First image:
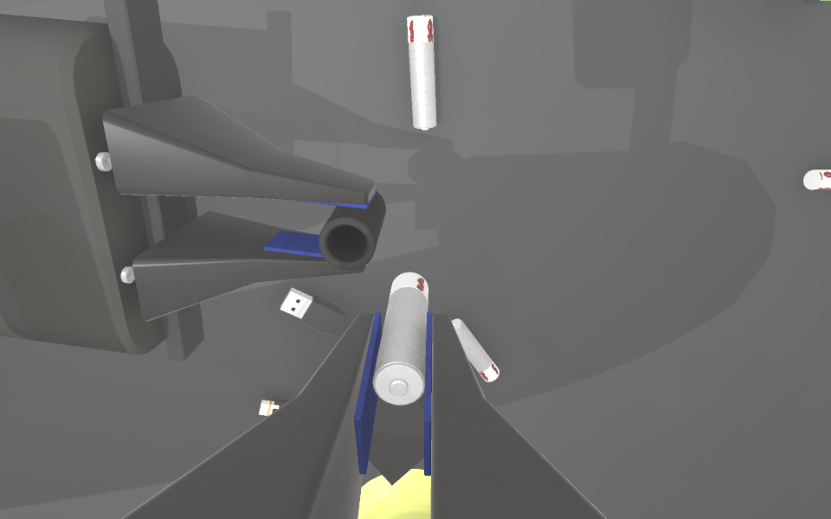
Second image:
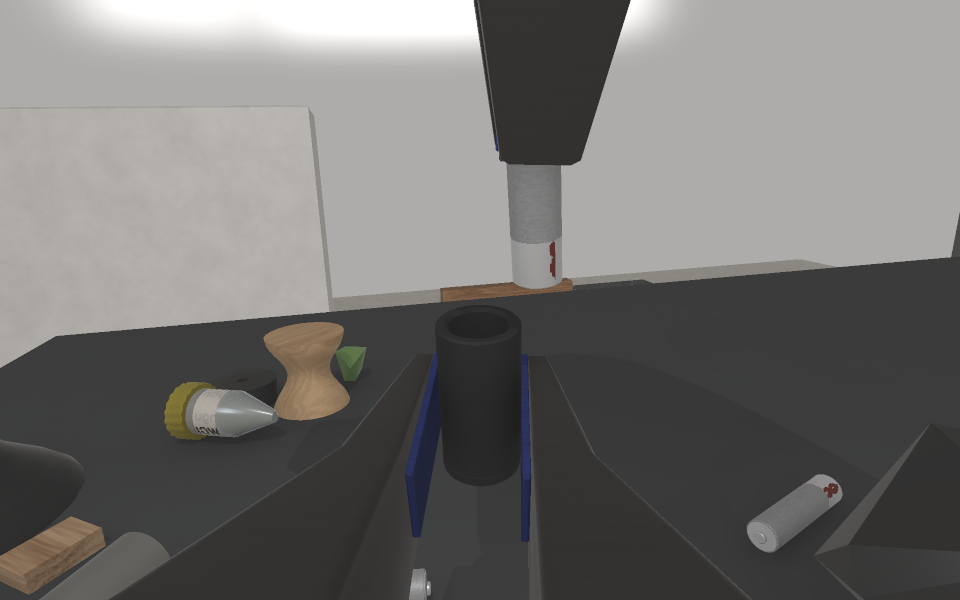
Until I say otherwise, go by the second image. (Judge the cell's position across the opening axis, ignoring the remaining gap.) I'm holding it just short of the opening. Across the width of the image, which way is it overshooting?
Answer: To the right.
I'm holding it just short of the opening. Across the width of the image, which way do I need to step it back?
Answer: To the left.
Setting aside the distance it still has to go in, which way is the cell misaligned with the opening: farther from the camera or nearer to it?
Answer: Farther
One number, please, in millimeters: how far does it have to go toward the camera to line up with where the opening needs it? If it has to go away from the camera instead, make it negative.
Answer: +18.4 mm
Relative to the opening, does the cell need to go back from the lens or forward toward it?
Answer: Forward toward the lens, 18.4 mm.
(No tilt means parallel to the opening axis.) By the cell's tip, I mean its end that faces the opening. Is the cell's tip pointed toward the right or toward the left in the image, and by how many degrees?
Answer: Toward the right, 3.0°
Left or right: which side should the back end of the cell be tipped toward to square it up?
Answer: Right
